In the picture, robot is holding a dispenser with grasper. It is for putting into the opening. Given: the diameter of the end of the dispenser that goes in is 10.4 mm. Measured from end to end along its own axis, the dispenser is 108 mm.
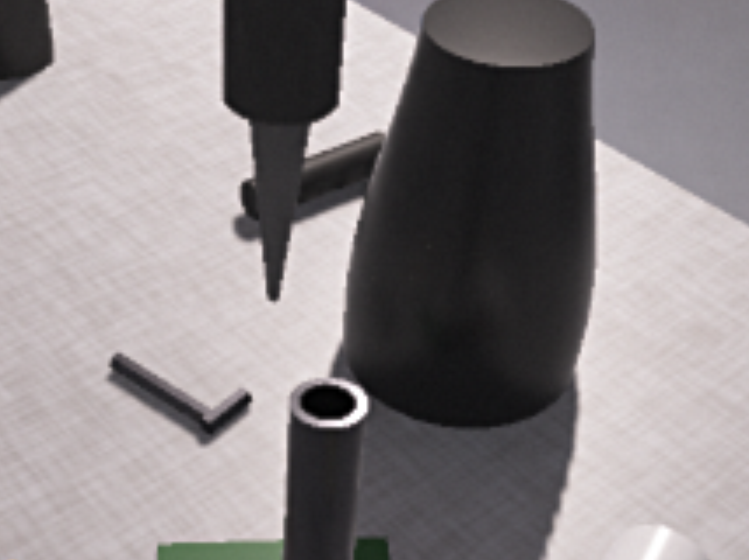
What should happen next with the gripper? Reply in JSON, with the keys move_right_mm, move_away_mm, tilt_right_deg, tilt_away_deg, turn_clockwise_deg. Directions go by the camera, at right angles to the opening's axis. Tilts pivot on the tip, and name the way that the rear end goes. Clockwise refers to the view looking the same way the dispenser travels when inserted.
{"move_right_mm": 10.6, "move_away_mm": -2.5, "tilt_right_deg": -1, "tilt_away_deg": -3, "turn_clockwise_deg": 0}
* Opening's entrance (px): (328, 402)
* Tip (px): (273, 299)
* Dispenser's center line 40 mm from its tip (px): (282, 70)
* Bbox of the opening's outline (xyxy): [298, 384, 357, 420]
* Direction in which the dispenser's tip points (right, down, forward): [-0.04, 0.78, 0.62]
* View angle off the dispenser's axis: 59°
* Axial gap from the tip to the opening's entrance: 20 mm
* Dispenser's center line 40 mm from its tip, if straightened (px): (278, 75)
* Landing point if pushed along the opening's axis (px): (270, 391)
